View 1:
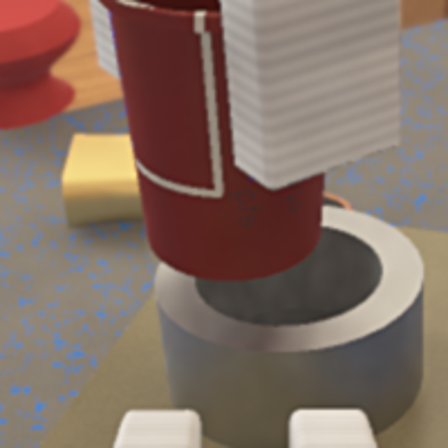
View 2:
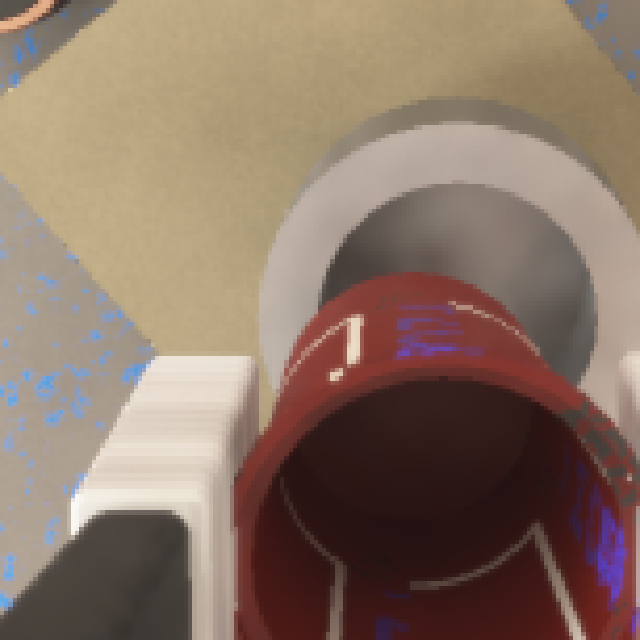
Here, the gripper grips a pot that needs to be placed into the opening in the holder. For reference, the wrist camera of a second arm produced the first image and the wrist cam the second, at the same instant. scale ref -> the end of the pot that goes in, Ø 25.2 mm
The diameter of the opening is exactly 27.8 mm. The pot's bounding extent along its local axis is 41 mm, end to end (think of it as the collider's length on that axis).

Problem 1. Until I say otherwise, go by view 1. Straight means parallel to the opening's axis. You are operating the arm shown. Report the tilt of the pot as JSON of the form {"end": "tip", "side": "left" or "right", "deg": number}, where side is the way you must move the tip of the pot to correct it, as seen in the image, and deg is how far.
{"end": "tip", "side": "right", "deg": 2}

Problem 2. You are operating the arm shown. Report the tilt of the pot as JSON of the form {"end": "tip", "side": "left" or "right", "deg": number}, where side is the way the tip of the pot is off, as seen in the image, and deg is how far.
{"end": "tip", "side": "left", "deg": 2}

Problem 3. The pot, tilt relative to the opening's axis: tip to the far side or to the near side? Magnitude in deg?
Far side, 3°

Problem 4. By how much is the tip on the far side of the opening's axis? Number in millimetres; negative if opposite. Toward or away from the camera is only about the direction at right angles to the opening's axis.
1.0

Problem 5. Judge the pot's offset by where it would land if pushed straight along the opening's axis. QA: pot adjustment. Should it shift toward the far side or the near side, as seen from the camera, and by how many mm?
Near side, 1.0 mm
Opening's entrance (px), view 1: [288, 271]
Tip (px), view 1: [234, 229]
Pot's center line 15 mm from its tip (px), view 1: [230, 139]
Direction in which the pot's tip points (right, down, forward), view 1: [0.03, 0.81, 0.59]
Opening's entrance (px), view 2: [457, 320]
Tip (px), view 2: [412, 400]
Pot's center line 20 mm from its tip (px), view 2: [424, 472]
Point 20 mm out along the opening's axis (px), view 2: [460, 379]
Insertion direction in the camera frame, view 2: [-0.02, -0.17, 0.99]
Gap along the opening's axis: 7.3 mm
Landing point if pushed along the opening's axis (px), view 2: [413, 378]
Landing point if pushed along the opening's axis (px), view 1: [238, 272]
